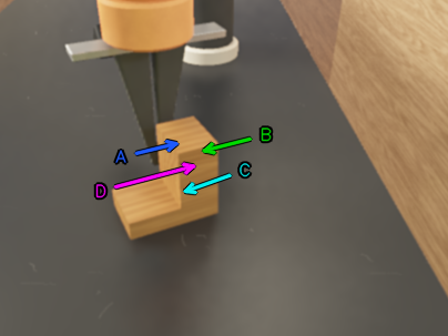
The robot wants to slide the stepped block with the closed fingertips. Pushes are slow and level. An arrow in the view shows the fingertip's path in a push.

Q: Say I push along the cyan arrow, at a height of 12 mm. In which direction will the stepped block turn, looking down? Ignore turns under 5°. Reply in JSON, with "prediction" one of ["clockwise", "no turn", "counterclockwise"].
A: {"prediction": "no turn"}
